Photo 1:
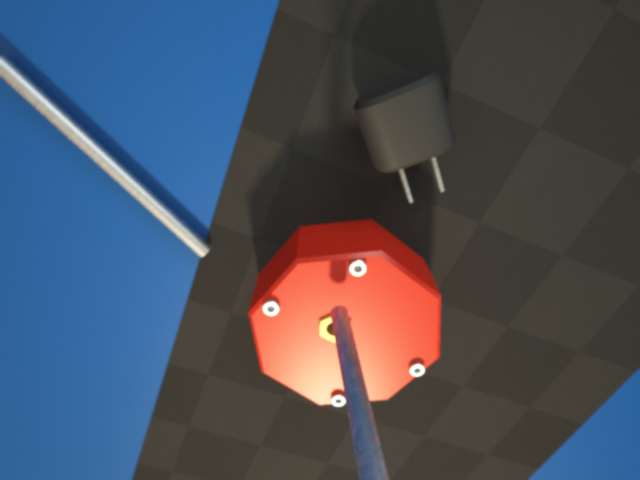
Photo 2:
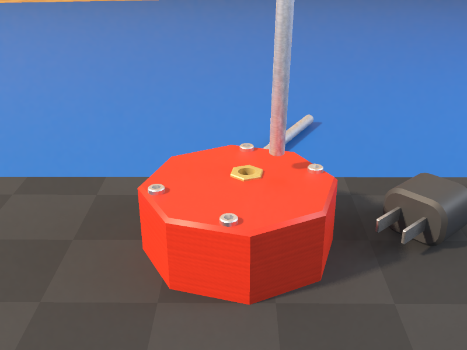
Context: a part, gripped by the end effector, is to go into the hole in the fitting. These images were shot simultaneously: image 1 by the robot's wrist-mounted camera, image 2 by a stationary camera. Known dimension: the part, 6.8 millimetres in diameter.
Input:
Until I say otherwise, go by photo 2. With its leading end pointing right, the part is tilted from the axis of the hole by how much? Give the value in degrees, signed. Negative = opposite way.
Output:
-1
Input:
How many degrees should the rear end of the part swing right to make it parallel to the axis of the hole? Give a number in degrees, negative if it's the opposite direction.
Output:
-1
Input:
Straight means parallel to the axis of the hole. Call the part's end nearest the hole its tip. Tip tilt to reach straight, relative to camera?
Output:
5° toward the camera.
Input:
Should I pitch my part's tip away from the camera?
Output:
No.
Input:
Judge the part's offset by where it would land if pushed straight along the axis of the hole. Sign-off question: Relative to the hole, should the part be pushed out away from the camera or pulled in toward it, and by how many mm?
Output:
In toward the camera, 5 mm
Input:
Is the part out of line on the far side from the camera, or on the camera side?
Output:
On the far side from the camera, 5 mm.
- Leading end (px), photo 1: [339, 312]
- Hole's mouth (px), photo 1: [335, 329]
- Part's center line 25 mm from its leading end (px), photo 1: [349, 360]
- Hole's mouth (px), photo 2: [246, 171]
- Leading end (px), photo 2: [276, 152]
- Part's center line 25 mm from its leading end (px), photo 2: [279, 98]
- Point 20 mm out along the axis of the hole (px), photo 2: [247, 128]
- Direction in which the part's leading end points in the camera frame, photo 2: [-0.01, 0.86, 0.50]
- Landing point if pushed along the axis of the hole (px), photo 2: [276, 167]
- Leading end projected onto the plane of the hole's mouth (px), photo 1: [338, 301]
